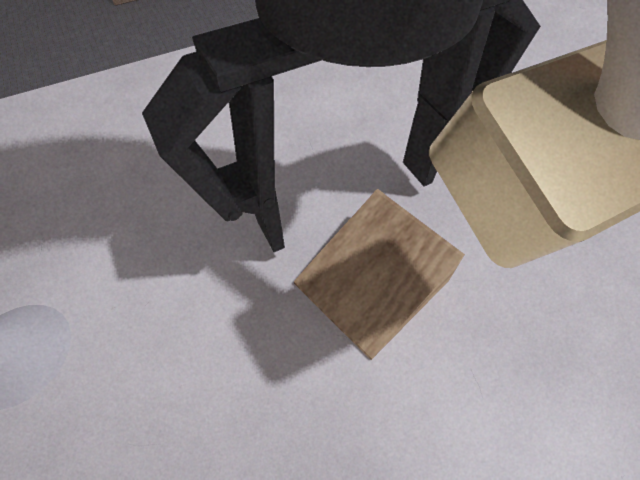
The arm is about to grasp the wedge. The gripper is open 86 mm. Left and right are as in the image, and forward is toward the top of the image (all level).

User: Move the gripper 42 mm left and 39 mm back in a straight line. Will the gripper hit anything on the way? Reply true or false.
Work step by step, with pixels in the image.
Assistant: Path of the gripper's tip: (348, 201) to (266, 264)
Height above the table: 10 mm to 10 mm
After 32 mm, a finger hits the wedge at (389, 198).
Answer: true
